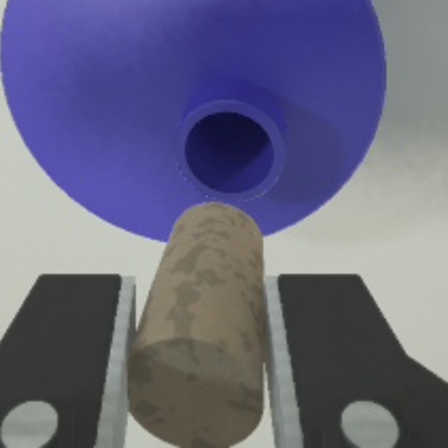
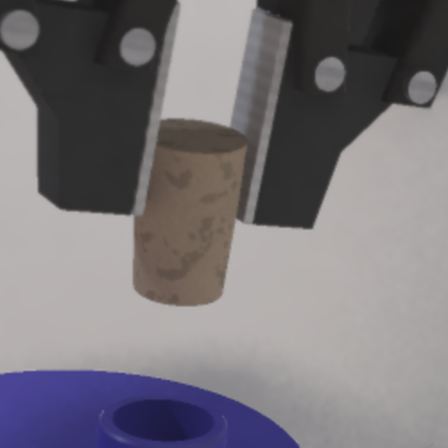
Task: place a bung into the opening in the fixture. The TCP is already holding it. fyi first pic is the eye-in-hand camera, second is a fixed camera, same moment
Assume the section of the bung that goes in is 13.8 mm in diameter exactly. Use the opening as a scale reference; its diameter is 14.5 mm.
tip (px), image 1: (216, 241)
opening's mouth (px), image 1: (228, 153)
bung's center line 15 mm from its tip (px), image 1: (201, 337)
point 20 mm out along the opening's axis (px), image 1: (215, 231)
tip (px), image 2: (178, 288)
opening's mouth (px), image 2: (163, 419)
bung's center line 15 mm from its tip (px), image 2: (187, 185)
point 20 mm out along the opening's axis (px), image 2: (172, 287)
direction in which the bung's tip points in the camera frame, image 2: [-0.13, 0.92, 0.38]
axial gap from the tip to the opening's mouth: 0.020 m
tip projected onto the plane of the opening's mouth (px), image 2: (169, 423)
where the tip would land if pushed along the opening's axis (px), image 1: (230, 160)
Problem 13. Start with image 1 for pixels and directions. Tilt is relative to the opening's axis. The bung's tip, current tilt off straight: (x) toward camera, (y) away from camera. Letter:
x
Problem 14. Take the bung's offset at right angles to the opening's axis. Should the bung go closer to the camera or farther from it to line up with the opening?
Closer
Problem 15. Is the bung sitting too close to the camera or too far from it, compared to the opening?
Too far
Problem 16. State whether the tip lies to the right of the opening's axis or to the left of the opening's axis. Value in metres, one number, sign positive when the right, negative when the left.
0.000
